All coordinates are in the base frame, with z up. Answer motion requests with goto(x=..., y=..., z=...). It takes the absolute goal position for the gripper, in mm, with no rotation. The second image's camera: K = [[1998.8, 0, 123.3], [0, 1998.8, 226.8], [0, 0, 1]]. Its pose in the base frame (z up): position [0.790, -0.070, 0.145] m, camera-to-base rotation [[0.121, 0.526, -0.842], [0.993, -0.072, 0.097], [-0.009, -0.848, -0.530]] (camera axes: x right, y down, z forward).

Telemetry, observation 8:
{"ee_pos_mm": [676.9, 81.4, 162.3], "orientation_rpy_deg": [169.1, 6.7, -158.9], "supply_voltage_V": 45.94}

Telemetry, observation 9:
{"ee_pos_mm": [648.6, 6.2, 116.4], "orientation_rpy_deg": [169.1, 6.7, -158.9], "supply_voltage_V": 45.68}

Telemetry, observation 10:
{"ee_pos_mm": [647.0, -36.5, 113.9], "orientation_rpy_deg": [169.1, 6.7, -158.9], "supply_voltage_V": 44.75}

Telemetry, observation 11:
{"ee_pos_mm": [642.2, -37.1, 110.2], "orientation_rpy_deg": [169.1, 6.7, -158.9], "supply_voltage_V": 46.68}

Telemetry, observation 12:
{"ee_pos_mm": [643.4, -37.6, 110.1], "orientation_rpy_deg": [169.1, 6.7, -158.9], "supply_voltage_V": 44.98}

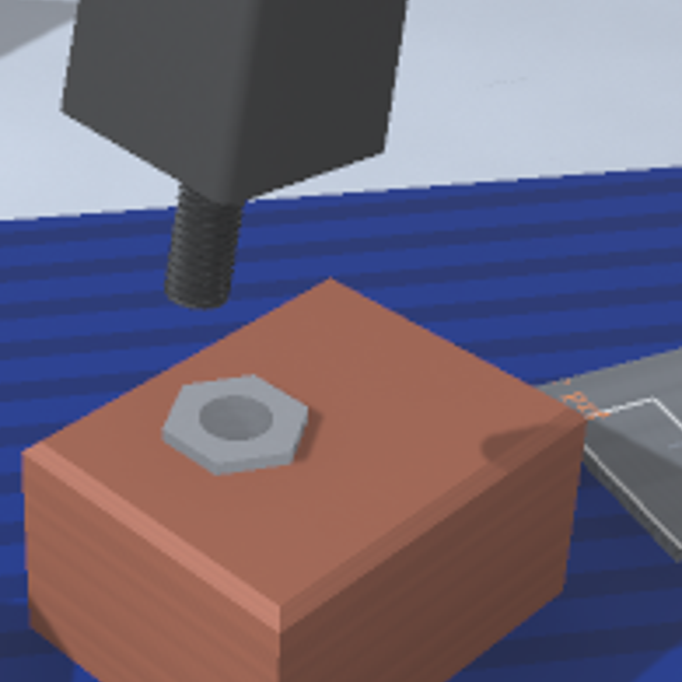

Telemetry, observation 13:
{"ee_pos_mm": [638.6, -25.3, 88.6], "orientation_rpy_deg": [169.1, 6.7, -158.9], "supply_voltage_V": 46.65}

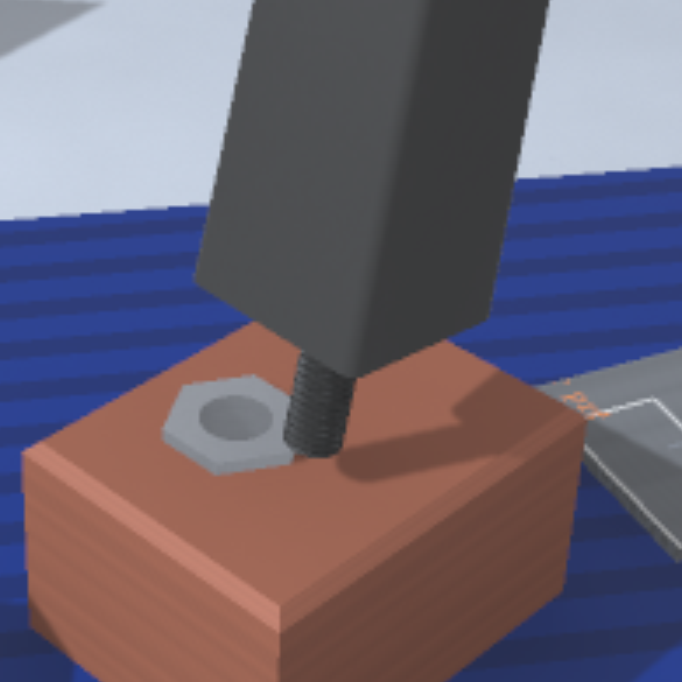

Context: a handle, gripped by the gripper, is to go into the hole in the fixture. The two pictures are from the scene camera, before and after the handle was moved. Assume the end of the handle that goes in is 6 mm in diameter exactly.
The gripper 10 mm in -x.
goto(x=628.6, y=-25.3, z=88.6)
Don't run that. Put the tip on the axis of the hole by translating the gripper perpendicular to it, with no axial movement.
goto(x=630.5, y=-31.3, z=88.6)
